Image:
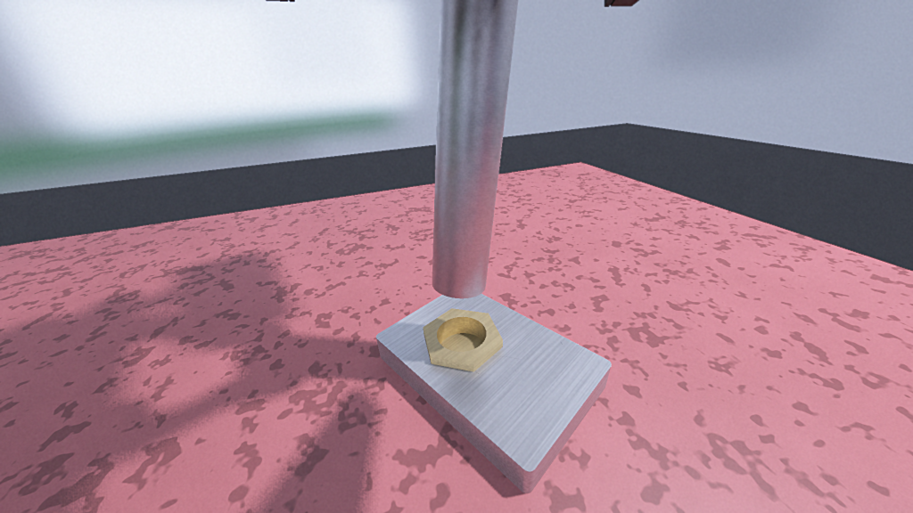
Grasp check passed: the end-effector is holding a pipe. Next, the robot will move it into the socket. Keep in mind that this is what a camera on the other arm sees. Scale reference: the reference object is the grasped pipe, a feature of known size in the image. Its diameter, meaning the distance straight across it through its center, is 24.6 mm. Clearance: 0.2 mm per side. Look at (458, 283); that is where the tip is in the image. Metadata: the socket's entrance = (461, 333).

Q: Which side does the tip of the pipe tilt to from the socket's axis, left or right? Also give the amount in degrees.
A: 6 deg left
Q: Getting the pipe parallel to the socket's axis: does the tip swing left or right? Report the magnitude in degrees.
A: 6 deg right
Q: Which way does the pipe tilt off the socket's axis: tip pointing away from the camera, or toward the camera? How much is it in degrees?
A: 4 deg toward
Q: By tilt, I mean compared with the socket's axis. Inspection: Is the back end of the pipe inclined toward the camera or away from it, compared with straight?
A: The back end is inclined 4° away from the camera.
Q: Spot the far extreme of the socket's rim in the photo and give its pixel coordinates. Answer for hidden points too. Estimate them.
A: (460, 316)
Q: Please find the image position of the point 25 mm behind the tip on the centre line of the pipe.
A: (462, 232)
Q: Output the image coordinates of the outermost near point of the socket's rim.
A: (462, 351)
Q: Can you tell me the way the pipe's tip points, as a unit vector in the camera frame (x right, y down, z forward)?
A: [-0.06, 0.90, 0.43]
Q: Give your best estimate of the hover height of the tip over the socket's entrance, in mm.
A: 29.9
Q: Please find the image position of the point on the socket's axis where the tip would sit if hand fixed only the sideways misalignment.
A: (458, 283)
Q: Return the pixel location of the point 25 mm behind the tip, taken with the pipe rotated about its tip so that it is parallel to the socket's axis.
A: (456, 234)
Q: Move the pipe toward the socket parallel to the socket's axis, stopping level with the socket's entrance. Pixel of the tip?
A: (461, 333)
